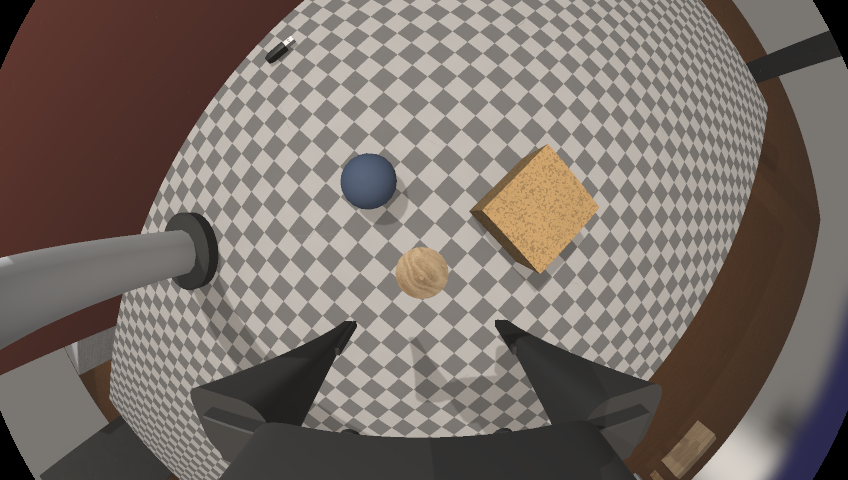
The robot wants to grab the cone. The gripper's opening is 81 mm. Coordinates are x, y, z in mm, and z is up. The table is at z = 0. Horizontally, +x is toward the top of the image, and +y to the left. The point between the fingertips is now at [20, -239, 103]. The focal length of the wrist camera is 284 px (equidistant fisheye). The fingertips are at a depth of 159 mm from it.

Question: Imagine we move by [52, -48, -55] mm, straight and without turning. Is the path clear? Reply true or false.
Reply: false

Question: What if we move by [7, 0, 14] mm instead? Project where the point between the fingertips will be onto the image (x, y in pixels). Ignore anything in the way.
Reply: [425, 322]

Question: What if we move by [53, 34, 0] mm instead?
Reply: [364, 233]

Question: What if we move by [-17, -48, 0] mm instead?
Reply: [504, 348]

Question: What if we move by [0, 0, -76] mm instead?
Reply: [425, 290]
